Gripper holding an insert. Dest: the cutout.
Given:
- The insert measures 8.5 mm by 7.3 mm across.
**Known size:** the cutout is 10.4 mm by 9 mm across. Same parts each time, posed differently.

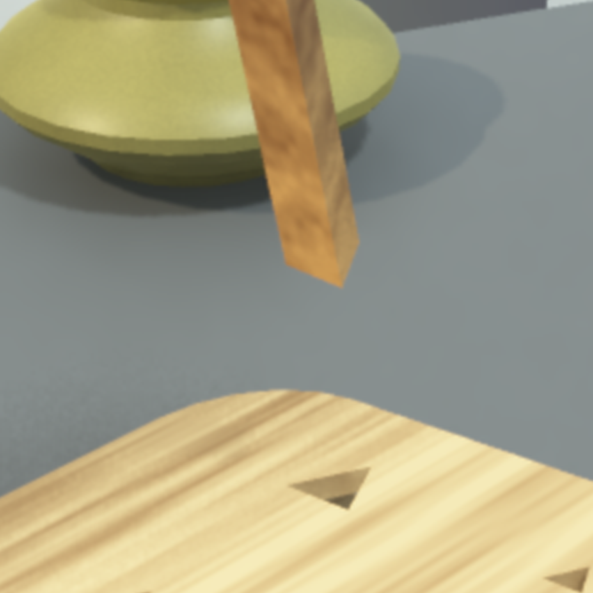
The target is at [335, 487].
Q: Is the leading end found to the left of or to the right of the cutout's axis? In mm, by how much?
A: 2.5 mm right
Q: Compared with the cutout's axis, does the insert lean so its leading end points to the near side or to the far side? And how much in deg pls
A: 13° to the far side
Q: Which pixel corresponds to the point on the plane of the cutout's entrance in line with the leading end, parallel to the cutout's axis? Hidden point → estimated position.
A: [356, 482]
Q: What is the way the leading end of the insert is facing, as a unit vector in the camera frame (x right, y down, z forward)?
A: [0.16, 0.75, 0.64]

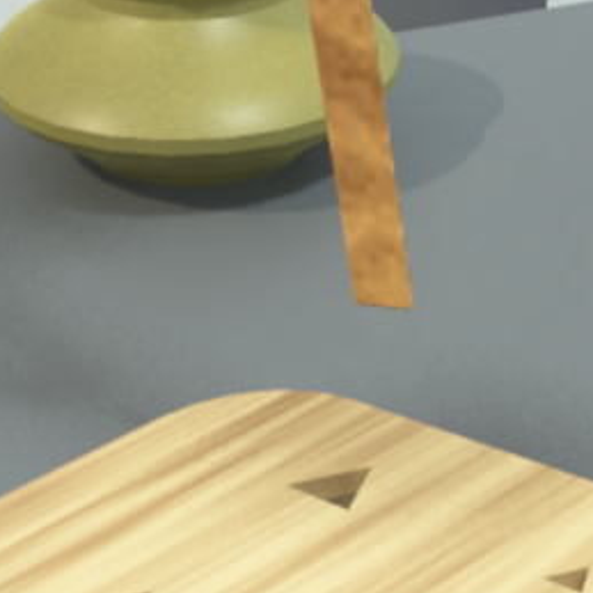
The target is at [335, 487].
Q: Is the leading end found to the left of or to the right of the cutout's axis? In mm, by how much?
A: 9.6 mm right
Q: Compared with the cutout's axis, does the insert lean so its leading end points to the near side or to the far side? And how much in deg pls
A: 2° to the far side
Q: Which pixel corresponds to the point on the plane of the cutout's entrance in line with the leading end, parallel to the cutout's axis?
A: [399, 358]
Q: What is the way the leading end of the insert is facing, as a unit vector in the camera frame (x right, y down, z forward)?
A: [0.15, 0.86, 0.48]

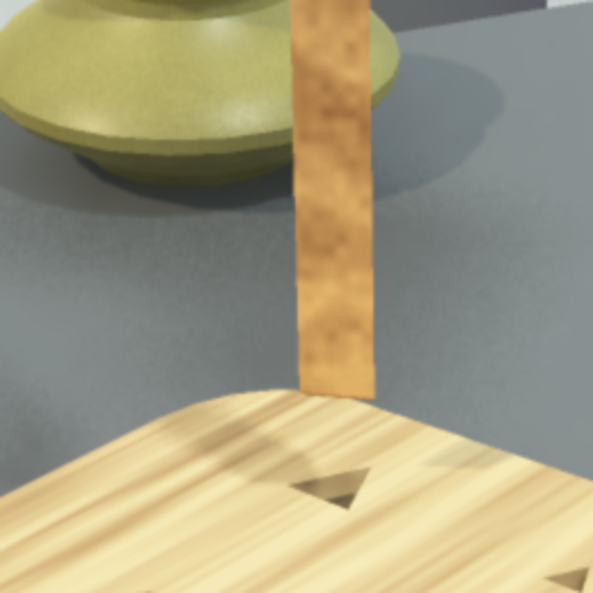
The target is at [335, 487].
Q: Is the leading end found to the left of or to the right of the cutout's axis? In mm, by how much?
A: 2.2 mm right
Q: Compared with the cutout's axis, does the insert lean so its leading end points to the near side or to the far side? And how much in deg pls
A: 8° to the near side
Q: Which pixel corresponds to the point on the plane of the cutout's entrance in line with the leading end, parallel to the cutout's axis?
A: [356, 494]
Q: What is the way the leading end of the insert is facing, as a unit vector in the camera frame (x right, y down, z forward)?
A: [0.02, 0.94, 0.33]

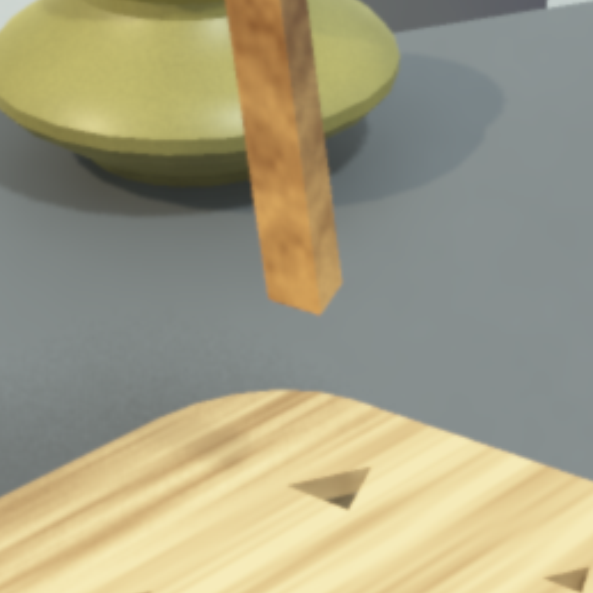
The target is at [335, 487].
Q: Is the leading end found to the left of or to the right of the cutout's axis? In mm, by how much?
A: 0.0 mm
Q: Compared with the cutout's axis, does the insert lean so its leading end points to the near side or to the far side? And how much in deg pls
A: 0°
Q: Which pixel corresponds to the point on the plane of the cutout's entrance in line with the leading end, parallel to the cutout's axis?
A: [335, 487]
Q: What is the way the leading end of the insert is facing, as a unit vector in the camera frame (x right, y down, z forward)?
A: [0.12, 0.88, 0.46]

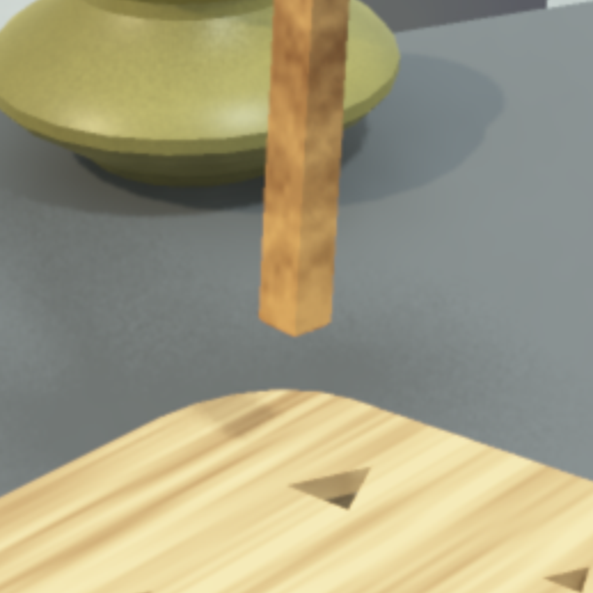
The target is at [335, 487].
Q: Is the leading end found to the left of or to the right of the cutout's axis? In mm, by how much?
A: 2.2 mm left
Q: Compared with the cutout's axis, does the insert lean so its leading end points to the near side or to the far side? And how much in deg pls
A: 10° to the near side
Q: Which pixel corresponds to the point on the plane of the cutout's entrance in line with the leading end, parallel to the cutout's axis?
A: [310, 446]
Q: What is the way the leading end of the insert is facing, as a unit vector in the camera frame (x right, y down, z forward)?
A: [-0.06, 0.95, 0.30]

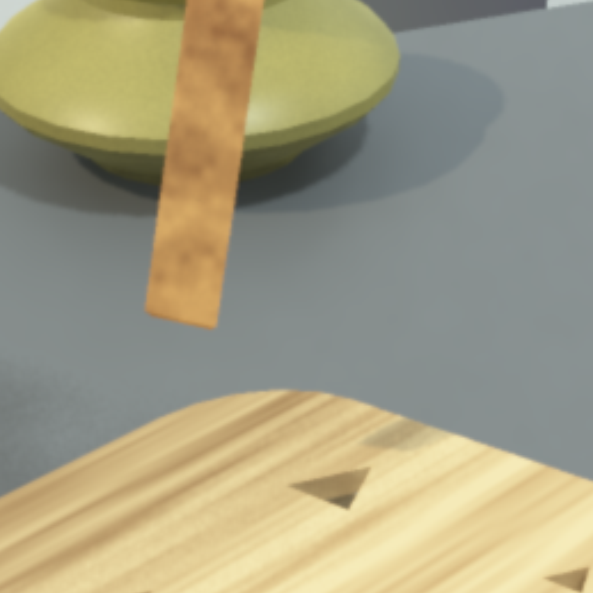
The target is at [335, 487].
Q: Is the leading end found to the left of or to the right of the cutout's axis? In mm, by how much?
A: 13.5 mm left
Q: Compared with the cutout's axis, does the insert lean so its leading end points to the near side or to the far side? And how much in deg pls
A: 12° to the near side
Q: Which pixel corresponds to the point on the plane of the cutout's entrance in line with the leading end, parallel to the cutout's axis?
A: [218, 500]
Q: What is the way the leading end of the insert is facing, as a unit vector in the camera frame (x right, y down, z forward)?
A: [-0.16, 0.96, 0.25]

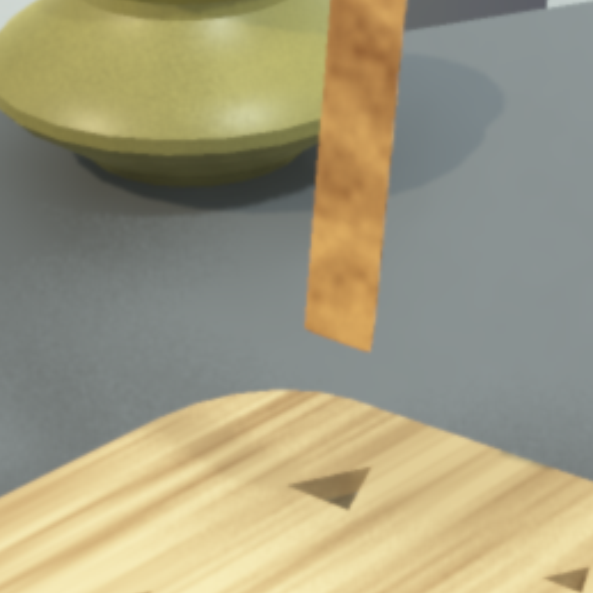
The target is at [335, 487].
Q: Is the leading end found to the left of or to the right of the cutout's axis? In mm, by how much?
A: 3.7 mm right
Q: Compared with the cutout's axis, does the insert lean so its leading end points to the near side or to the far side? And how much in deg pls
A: 1° to the far side
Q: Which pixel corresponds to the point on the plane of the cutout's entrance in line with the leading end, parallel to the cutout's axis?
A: [371, 512]
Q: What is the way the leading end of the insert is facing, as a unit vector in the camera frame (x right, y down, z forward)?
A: [-0.08, 0.88, 0.46]

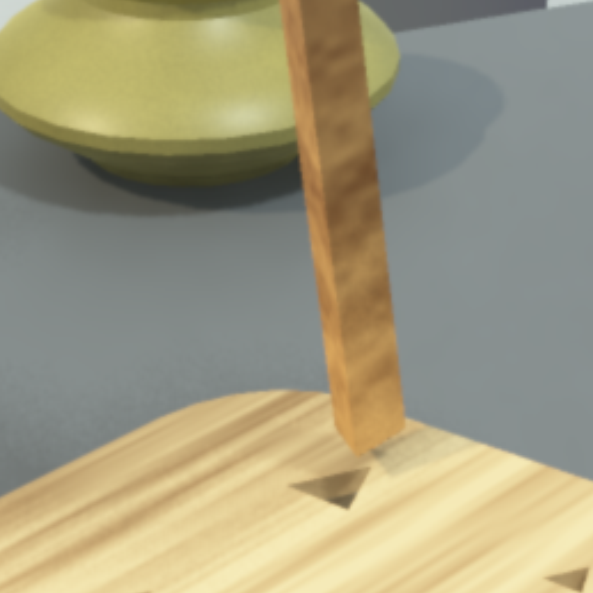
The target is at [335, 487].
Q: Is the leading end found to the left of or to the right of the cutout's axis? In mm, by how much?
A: 4.2 mm right
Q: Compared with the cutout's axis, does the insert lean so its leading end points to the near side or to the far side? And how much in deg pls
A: 0°
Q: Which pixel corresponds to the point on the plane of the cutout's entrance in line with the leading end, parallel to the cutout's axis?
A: [369, 468]
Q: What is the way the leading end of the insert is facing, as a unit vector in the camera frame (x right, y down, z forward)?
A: [0.12, 0.88, 0.46]
